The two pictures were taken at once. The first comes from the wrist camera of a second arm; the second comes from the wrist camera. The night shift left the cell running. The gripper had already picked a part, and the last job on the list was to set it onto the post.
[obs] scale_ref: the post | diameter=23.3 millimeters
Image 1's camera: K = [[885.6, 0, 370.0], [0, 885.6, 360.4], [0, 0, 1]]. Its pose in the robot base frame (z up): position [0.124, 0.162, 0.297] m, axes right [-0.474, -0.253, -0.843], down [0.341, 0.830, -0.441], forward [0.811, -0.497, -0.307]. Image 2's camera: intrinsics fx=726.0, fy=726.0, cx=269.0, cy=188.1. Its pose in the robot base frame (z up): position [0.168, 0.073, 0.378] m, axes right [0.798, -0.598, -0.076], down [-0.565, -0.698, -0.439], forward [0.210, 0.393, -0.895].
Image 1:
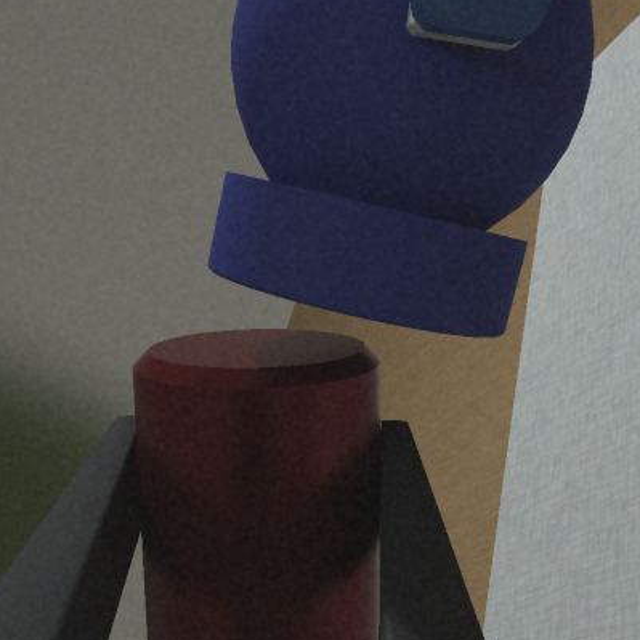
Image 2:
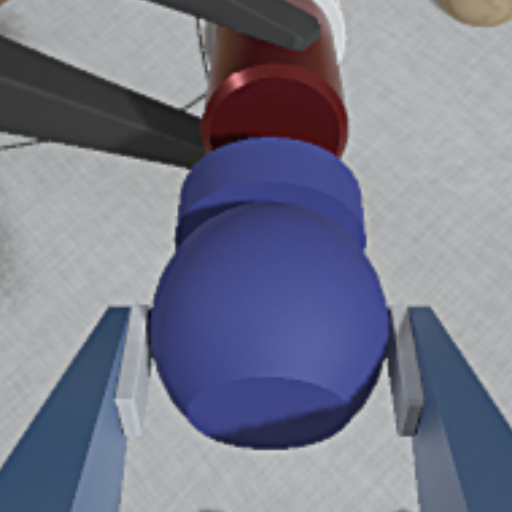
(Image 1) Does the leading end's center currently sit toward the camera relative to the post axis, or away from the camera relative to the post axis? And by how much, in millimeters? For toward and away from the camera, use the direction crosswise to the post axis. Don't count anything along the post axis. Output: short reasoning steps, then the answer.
Image 1: leading end at (356, 299), post at (258, 346)
Image 2: leading end at (270, 202), post at (275, 137)
Let g be the gap along the axis, d the offset away from image 1's camera, and s the offset to the right in image 1
s ≈ 9.4 mm
In image 1 it looks 4.2 mm out along the axis: 0.98 g + 0.18 d - 0.01 s = 4.2
In image 2 it looks -0.7 mm across the axis (right is positive): 0.99 d - 0.1 s = -0.7
Solving: g = 4.3 mm, d = 0.2 mm
Answer: away, 0.2 mm
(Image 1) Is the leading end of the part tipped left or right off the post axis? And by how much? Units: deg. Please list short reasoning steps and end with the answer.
Leading end at (356, 299)
20 mm back along its center line: (405, 86)
If it were straight, that would be at (355, 80)
The difference has a component of 49.5 px right
At about 10.94 px/mm, that's 49.5 / 10.94 = 4.5 mm
Its back end leans asin(4.5 / 20) = 13° that way, so its leading end points left
Answer: left, 13°
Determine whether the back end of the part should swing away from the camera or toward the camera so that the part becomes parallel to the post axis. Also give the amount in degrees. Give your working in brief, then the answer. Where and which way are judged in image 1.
If it were straight, the part would be seen about 83° from end-on
It's seen about 84° from end-on
Its back end leans 84 - 83 = 1° away from the camera, so its leading end points toward the camera
Answer: toward, 1°
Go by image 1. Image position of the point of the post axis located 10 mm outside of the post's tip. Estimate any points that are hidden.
(255, 240)
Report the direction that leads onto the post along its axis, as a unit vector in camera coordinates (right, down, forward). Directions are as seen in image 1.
[0.00, 0.98, 0.20]
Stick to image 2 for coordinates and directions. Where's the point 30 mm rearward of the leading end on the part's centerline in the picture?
(268, 375)
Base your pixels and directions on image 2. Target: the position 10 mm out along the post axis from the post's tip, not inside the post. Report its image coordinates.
(275, 171)
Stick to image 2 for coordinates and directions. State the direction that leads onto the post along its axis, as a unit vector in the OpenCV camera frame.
[0.00, -0.56, 0.83]
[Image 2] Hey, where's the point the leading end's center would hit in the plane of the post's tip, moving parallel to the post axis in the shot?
(270, 187)
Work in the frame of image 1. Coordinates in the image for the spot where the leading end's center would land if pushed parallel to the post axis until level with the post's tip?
(356, 344)
